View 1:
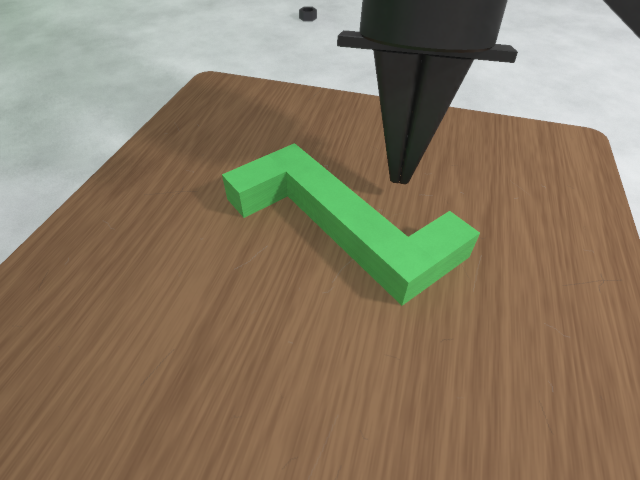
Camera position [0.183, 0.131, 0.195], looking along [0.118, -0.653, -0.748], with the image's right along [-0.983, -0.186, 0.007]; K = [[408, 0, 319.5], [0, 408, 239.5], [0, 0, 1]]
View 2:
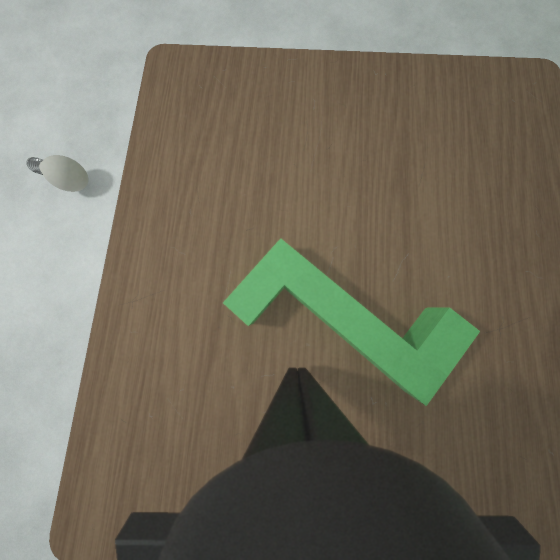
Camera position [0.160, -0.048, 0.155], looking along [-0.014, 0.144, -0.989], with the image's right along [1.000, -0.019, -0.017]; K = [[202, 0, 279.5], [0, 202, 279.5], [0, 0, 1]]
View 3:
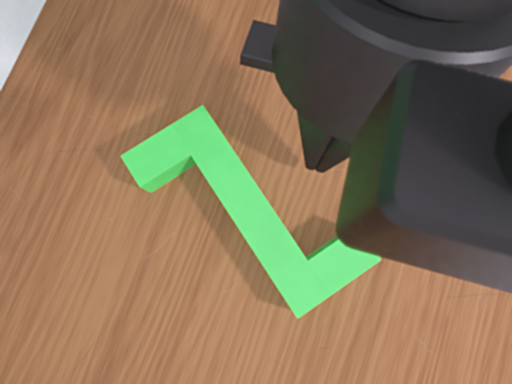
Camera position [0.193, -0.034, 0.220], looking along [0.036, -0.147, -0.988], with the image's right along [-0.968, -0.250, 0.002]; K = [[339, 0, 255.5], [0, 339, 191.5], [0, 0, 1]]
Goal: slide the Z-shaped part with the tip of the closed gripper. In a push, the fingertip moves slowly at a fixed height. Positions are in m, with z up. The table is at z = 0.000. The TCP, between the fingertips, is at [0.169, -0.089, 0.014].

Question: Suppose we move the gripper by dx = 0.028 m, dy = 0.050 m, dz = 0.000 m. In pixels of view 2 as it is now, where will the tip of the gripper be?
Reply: [334, 295]

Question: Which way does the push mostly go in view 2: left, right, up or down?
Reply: up

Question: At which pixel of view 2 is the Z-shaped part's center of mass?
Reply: [343, 316]

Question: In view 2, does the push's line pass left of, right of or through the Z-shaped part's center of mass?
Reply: Left of it

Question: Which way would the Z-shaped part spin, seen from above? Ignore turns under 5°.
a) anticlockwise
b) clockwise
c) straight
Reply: b
